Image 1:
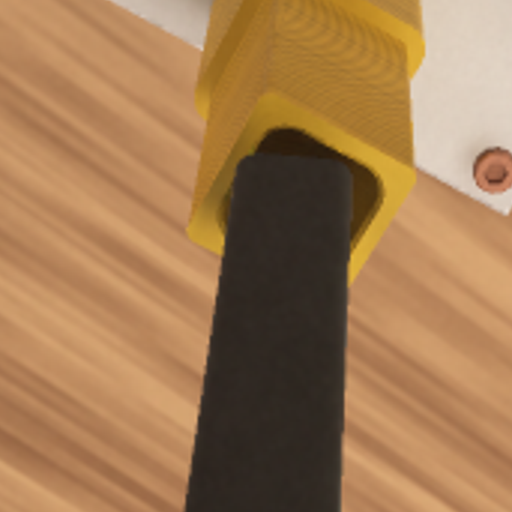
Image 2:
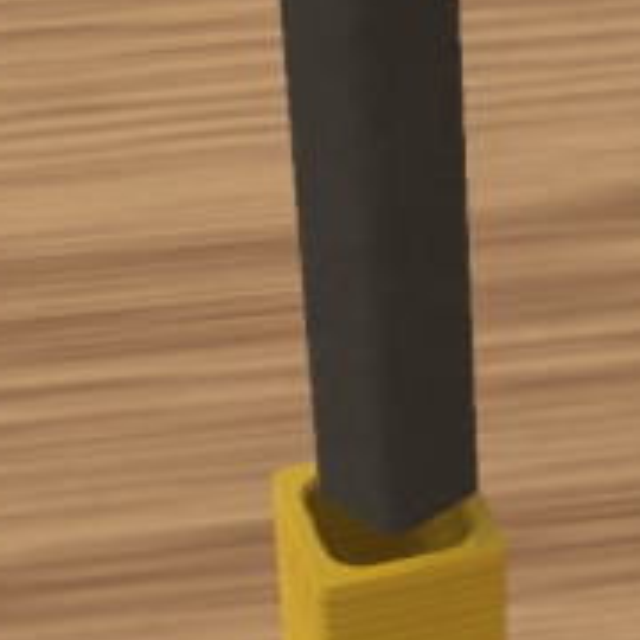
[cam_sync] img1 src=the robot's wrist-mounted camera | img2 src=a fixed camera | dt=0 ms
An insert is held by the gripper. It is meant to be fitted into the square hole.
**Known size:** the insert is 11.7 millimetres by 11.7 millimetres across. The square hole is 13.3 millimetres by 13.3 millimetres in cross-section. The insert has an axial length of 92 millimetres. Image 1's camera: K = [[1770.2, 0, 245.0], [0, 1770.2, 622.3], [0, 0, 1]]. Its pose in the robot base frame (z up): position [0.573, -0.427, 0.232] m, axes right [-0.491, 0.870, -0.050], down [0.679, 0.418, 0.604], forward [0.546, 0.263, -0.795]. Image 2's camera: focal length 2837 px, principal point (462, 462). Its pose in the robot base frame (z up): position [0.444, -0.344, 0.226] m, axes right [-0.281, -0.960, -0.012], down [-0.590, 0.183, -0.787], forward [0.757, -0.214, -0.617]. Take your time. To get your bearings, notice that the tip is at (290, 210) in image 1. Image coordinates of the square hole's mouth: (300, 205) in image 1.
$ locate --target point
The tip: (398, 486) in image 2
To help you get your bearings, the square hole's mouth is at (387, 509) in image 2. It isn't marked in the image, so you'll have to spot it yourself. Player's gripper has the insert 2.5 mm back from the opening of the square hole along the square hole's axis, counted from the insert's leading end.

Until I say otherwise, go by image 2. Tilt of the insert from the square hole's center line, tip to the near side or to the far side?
Near side

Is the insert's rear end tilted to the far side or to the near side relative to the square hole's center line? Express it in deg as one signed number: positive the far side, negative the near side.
2.3

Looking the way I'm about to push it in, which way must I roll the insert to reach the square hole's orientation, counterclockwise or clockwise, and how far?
Clockwise, 24.6°.

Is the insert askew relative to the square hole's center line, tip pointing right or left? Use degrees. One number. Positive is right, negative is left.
1.2
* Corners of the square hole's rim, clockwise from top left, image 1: (274, 119), (390, 181), (324, 287), (212, 228)
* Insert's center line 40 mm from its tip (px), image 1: (270, 431)
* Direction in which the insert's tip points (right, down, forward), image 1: [0.06, -0.64, 0.77]
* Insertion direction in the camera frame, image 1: [0.05, -0.60, 0.80]
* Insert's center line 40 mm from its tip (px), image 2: (375, 97)
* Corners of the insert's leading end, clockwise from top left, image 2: (308, 485), (404, 433), (489, 486), (392, 541)
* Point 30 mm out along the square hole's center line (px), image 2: (377, 235)
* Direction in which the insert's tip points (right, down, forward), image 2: [0.03, 0.81, 0.59]
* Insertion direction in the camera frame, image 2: [0.01, 0.79, 0.62]
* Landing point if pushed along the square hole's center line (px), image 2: (399, 507)
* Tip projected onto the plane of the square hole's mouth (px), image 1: (291, 200)

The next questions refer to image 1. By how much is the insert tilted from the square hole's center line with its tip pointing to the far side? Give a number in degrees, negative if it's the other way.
-2.5

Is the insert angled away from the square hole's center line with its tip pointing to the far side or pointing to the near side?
Near side

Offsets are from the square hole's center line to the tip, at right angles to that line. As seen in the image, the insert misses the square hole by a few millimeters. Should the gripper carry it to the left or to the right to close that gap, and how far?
To the right, 0.9 mm
